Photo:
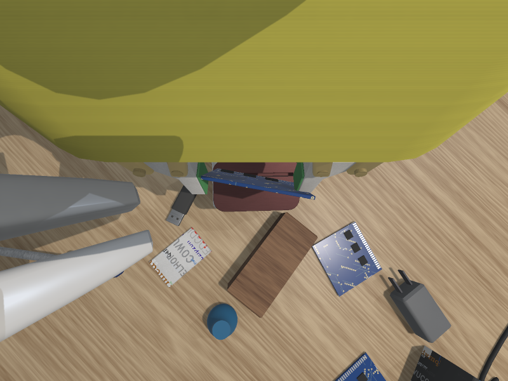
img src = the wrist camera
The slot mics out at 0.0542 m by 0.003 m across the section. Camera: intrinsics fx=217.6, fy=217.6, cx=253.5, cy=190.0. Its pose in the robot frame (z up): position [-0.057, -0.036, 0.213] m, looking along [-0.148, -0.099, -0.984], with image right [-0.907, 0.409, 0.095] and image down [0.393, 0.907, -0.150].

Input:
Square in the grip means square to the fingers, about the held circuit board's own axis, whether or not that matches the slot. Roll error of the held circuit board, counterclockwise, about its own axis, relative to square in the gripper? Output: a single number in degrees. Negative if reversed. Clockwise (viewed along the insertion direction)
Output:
-11
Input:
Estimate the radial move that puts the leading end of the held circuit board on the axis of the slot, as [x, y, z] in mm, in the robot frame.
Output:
[-2.5, 0.9, 0.0]
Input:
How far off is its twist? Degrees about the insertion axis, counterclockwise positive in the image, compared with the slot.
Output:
-11
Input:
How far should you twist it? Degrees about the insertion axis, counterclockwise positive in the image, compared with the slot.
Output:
+11
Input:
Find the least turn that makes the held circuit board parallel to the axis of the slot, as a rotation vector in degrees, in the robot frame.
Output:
[-2, -4, 1]
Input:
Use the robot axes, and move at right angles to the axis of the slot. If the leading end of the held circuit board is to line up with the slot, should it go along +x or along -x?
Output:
-x
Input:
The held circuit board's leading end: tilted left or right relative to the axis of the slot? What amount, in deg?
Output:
5° right
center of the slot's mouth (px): (257, 174)
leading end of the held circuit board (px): (255, 176)
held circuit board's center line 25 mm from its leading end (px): (256, 180)
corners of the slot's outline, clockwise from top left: (220, 173), (293, 172), (293, 176), (220, 177)
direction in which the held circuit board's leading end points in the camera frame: [-0.02, -0.16, 0.99]
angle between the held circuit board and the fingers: 34°
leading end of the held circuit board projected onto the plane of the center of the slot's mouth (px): (253, 174)
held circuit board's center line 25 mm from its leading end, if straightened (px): (260, 180)
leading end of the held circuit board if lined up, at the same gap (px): (259, 176)
